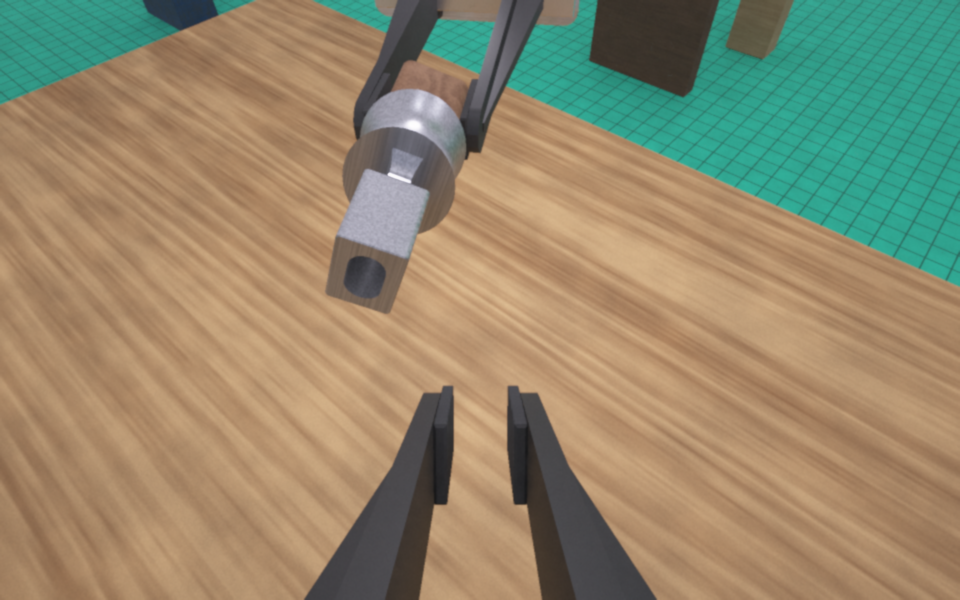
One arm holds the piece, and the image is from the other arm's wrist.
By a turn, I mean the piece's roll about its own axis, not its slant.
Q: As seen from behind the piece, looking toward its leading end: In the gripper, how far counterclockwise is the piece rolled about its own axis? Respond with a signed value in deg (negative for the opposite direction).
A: +20
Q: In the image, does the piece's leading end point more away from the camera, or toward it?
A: toward
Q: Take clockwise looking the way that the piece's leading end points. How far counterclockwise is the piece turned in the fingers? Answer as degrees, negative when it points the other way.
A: +20
